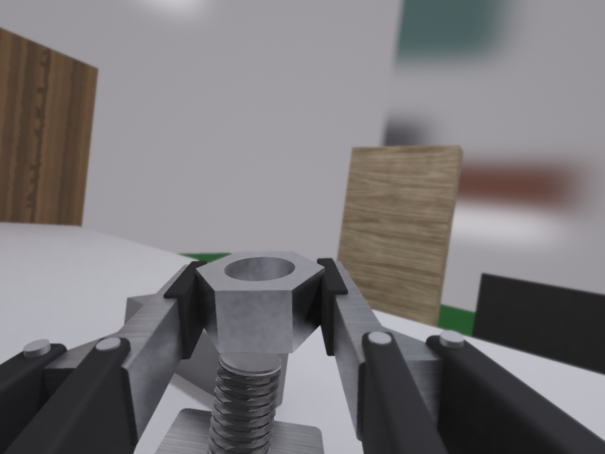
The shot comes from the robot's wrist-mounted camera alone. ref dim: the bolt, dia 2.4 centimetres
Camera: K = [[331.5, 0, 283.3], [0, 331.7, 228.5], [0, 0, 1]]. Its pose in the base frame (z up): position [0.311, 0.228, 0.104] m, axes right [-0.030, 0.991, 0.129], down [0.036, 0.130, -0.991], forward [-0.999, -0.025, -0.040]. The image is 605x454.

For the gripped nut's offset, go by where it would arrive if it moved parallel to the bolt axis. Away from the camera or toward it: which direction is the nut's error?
Toward the camera.
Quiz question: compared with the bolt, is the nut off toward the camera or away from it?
Toward it
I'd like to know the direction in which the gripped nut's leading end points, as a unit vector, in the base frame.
[-0.19, 0.14, -0.97]
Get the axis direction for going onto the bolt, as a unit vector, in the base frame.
[0.00, 0.00, -1.00]
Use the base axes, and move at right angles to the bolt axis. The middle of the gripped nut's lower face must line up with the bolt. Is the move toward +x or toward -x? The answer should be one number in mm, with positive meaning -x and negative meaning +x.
4
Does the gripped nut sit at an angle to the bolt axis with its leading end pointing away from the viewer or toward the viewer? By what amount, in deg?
Away, 10°
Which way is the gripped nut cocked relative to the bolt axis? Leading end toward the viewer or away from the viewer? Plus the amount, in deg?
Away, 10°
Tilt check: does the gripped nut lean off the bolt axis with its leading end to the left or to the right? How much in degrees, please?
Right, 9°
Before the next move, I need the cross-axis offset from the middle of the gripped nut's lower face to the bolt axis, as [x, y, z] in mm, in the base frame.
[-4.1, -2.7, 0.0]
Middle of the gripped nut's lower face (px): (262, 322)
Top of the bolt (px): (250, 357)
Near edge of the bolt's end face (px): (248, 371)
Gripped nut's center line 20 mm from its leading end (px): (259, 268)
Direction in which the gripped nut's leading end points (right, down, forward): [0.02, 0.97, 0.22]
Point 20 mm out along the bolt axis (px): (257, 304)
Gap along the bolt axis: 15 mm
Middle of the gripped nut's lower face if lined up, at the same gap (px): (255, 317)
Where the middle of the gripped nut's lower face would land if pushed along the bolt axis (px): (256, 363)
